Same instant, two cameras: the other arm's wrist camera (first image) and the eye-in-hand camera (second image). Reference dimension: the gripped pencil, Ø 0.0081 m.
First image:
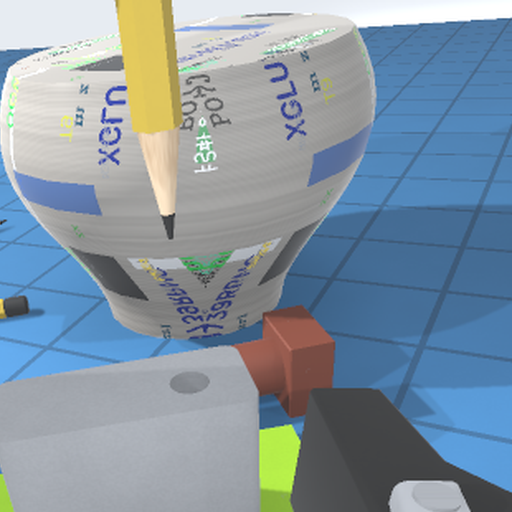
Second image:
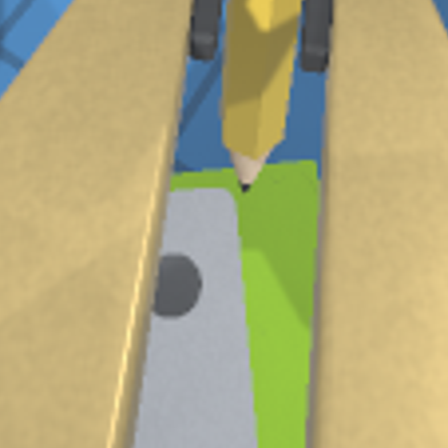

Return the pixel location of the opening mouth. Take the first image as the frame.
x=189, y=382
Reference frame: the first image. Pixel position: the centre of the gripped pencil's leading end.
x=170, y=238
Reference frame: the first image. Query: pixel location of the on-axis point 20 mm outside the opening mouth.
x=182, y=297
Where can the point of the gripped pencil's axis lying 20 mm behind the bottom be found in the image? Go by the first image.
x=156, y=116
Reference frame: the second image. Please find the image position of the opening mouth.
x=172, y=285
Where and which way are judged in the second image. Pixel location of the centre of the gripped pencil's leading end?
x=244, y=189
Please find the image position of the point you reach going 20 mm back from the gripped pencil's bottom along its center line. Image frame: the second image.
x=252, y=118
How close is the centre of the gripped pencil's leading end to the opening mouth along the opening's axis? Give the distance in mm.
36 mm
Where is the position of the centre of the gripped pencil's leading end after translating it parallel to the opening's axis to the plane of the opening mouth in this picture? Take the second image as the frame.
x=228, y=296
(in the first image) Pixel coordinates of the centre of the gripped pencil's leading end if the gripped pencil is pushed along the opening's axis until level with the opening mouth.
x=185, y=405
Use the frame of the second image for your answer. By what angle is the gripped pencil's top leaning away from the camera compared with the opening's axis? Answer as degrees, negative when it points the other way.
-1
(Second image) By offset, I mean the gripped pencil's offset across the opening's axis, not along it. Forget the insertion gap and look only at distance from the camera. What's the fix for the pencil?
Move it away from the camera.
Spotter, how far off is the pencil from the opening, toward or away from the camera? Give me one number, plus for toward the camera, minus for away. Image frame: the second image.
+1 mm
